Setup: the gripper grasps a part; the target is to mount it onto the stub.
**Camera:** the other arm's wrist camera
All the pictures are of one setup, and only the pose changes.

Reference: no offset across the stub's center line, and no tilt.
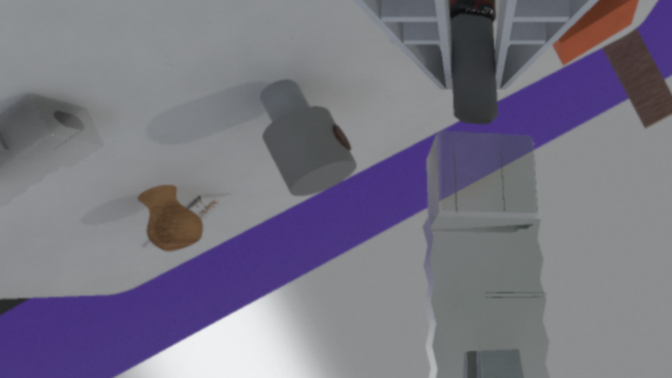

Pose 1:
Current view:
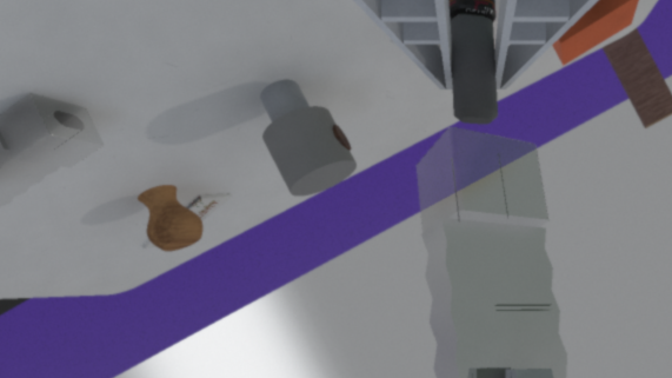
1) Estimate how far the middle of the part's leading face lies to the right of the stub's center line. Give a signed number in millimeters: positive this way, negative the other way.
-1
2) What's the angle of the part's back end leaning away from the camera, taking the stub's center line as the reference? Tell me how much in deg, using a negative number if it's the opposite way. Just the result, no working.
-5.9
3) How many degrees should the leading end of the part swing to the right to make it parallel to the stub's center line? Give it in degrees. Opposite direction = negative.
4.4
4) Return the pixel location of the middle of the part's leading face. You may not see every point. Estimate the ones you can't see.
[475, 155]
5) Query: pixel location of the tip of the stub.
[476, 120]
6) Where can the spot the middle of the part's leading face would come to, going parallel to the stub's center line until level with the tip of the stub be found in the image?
[473, 108]

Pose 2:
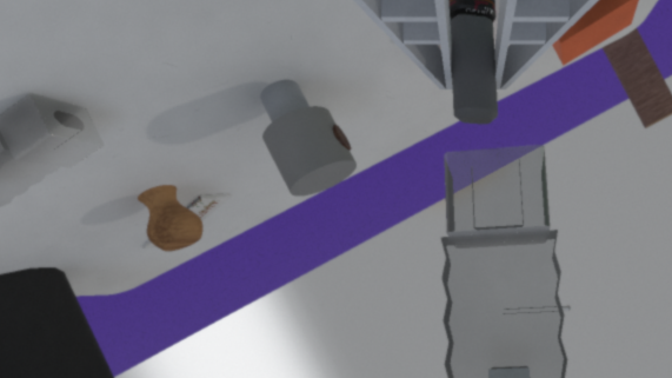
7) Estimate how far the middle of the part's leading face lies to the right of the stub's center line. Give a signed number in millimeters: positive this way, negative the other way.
4
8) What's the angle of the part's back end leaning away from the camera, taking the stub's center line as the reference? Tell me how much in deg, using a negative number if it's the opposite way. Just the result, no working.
0.0
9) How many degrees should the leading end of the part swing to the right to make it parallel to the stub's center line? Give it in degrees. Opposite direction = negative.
0.0
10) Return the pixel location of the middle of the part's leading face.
[495, 163]
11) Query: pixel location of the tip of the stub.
[476, 120]
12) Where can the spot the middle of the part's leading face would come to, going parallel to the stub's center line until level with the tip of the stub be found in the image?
[493, 119]

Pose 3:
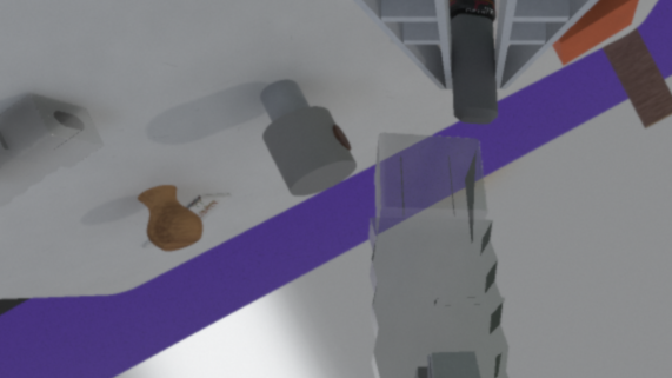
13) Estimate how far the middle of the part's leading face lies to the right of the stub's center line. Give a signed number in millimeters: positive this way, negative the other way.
-13
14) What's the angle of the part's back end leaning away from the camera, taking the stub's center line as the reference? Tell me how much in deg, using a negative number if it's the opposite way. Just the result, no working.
-12.3
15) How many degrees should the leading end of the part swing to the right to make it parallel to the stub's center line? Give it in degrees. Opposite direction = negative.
2.9
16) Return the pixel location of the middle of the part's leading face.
[425, 158]
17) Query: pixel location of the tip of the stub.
[476, 120]
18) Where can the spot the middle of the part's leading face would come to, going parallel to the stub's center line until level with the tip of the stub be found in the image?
[423, 118]

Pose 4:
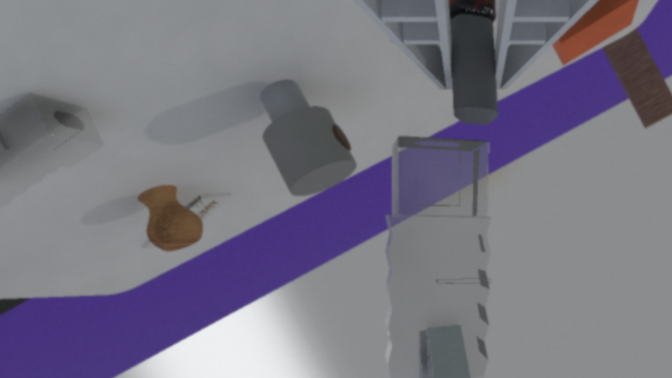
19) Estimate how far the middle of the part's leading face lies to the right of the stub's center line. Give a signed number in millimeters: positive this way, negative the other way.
-10
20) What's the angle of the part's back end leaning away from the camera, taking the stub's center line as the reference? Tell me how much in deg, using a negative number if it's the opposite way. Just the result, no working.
14.7
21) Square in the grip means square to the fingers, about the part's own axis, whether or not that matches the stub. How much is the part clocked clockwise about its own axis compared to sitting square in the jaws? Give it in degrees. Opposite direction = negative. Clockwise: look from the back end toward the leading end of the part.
0.0
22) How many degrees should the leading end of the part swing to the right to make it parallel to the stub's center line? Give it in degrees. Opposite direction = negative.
-3.1
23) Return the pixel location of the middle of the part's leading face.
[438, 144]
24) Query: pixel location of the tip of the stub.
[476, 120]
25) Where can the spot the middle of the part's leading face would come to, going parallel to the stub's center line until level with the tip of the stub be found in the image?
[438, 135]

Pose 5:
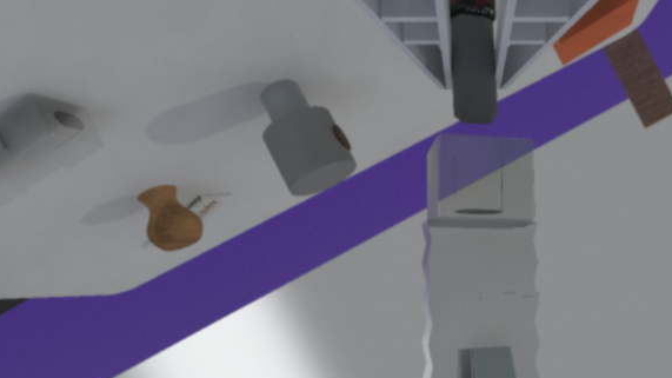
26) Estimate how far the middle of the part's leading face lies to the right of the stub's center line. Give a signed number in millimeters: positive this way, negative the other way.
0
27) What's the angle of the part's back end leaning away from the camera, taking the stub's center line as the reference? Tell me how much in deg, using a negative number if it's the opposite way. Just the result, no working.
6.7
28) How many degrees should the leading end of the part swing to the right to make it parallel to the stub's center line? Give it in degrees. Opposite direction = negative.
-2.0
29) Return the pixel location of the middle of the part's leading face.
[477, 147]
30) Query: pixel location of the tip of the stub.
[476, 120]
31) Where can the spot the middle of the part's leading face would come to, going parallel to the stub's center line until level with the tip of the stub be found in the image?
[476, 120]
